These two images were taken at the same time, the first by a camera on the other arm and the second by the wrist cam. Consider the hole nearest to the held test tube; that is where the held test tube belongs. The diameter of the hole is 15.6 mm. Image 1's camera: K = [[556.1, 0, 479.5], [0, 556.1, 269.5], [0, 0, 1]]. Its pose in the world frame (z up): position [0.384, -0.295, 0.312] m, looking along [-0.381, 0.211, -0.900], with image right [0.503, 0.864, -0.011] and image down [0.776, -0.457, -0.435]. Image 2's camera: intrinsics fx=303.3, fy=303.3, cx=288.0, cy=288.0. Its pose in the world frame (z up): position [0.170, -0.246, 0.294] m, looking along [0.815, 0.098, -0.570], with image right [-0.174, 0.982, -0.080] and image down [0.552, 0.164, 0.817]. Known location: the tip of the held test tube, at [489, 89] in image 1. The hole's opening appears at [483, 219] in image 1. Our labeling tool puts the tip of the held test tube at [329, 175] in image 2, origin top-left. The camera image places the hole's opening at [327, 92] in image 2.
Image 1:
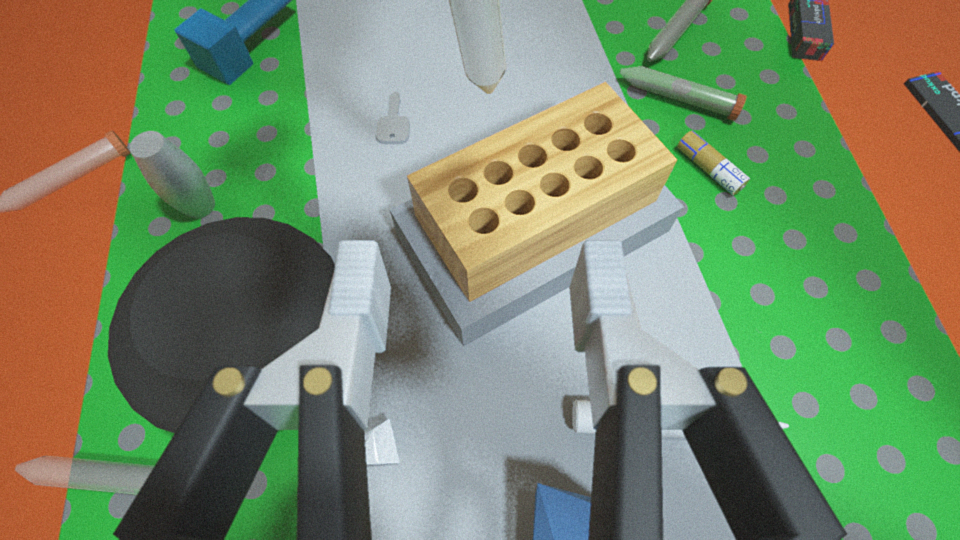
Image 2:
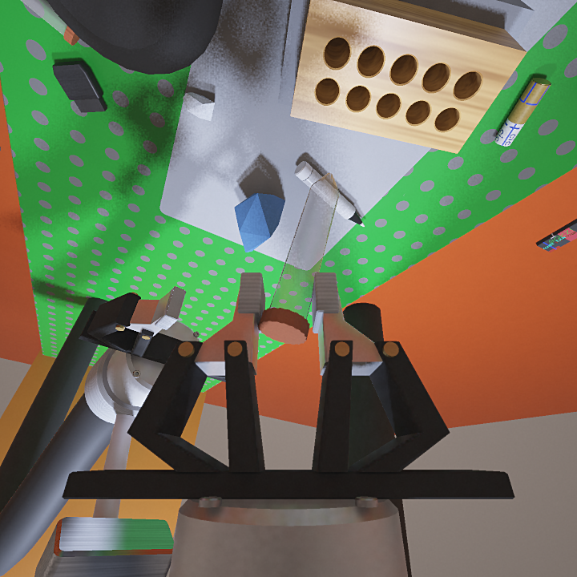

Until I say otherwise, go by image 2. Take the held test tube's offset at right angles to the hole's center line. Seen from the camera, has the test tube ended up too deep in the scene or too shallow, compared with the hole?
Too deep
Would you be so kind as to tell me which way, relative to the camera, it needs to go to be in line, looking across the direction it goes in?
Toward the camera
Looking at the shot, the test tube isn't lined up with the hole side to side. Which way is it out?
Right
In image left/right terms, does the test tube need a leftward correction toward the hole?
Yes
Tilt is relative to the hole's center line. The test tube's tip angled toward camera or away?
toward
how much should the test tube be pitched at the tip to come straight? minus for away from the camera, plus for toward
-2°
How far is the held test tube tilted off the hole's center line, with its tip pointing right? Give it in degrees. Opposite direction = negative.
11
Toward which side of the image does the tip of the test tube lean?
Right
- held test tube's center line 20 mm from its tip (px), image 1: [483, 53]
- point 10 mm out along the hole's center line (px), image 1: [483, 209]
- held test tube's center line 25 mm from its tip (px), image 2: [319, 210]
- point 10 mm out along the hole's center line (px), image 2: [327, 98]
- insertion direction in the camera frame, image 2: [0.08, -0.82, 0.57]
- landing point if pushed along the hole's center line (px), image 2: [329, 94]
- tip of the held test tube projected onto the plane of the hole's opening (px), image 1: [488, 219]
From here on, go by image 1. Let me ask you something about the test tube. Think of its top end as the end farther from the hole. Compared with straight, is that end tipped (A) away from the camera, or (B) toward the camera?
B
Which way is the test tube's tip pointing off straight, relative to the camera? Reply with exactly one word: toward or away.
away
